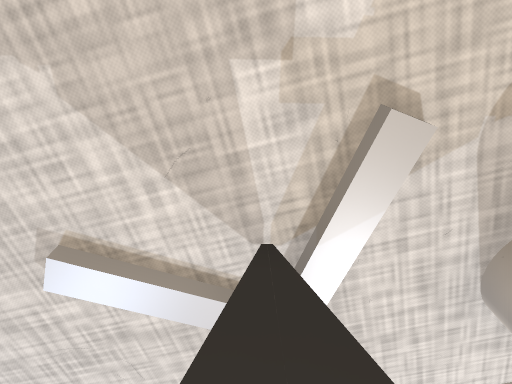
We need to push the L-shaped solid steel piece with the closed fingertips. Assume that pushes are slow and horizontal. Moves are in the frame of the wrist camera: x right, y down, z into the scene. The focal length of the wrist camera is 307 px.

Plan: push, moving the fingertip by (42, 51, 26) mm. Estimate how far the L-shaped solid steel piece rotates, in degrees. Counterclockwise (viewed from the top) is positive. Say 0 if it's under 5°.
-13
